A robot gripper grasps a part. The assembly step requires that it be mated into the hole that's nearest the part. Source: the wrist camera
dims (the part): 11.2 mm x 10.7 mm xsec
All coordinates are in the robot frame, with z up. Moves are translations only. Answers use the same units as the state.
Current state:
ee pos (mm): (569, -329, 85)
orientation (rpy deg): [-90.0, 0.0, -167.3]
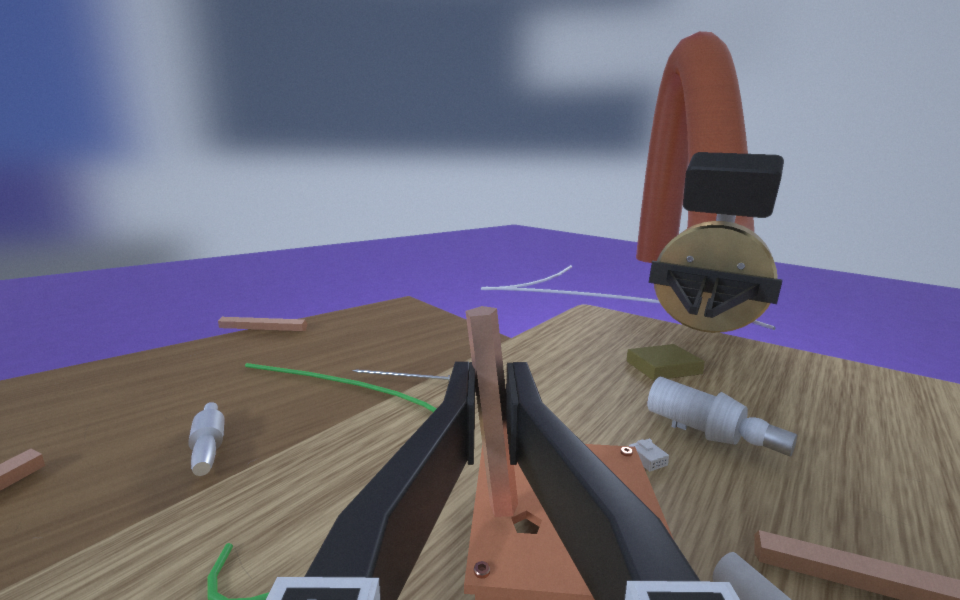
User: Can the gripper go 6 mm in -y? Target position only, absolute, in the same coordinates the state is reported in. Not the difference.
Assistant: (569, -335, 85)

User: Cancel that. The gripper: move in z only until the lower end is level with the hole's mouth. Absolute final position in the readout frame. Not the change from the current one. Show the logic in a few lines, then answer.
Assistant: Now at (569, -329, 85)
Move by (0, 0, -4)
x: 569 + 0 = 569
y: -329 + 0 = -329
z: 85 - 4 = 81
Answer: (569, -329, 81)
